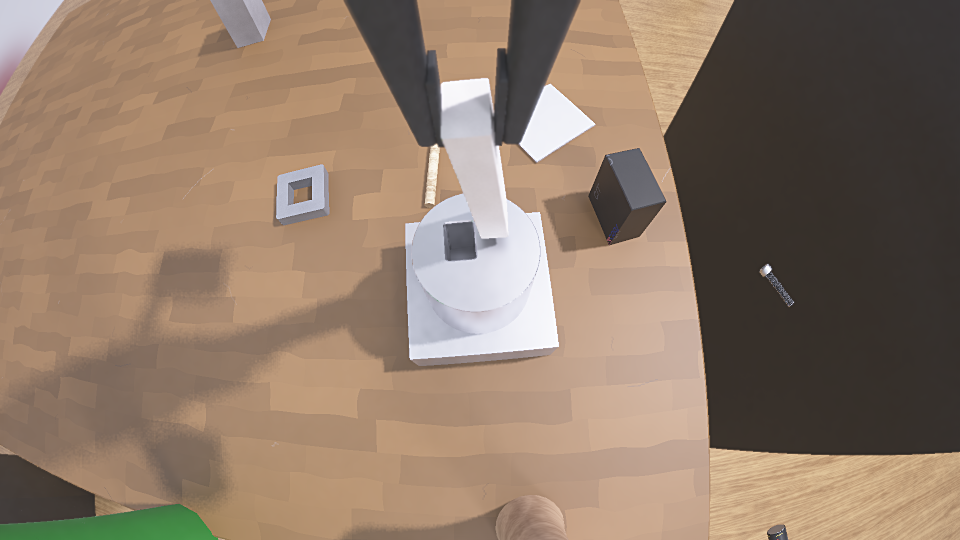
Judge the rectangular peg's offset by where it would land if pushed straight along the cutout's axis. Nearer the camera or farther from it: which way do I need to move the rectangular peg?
Nearer the camera.
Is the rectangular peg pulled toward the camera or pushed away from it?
pushed
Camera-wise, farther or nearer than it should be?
Farther
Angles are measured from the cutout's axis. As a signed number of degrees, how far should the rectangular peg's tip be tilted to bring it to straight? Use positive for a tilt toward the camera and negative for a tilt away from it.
+8°
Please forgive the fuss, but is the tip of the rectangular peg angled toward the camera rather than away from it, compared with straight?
No
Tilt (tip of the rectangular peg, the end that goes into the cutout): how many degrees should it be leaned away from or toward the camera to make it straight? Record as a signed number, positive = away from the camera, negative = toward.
-8°
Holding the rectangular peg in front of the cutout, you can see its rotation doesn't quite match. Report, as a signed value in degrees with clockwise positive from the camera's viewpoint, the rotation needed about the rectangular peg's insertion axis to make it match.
-3 degrees
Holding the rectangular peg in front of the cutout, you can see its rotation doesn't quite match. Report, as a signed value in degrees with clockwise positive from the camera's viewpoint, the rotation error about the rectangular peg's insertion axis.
+3 degrees
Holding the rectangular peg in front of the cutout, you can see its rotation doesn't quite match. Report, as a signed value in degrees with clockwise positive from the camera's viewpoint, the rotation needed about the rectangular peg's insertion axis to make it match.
-3 degrees
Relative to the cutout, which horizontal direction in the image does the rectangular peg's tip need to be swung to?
Left
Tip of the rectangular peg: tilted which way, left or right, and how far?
6° to the right
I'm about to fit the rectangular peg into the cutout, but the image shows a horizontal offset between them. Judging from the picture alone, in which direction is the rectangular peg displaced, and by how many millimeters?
Right, 16 mm.
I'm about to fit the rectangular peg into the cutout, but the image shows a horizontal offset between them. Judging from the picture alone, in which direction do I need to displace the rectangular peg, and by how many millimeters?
Left, 16 mm.
